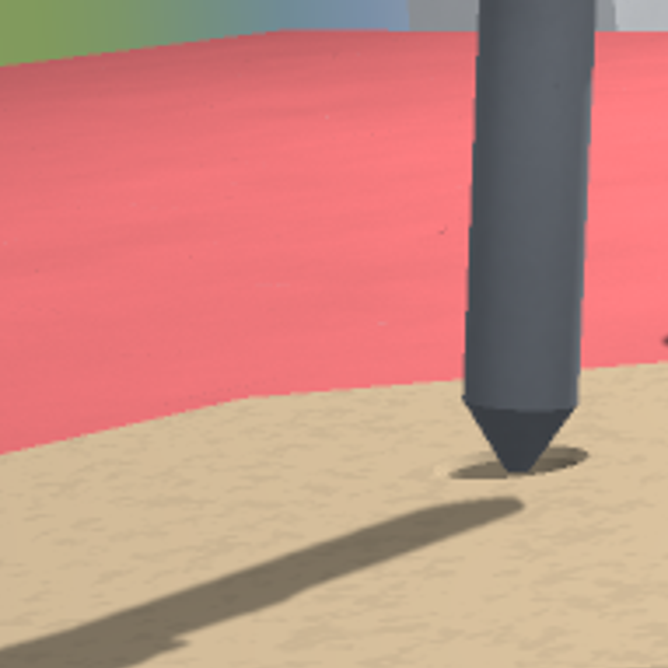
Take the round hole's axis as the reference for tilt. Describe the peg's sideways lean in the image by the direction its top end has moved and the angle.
Right, 8.1°

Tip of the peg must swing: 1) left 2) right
2

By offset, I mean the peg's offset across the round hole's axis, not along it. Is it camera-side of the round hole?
Yes.

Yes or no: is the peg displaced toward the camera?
Yes
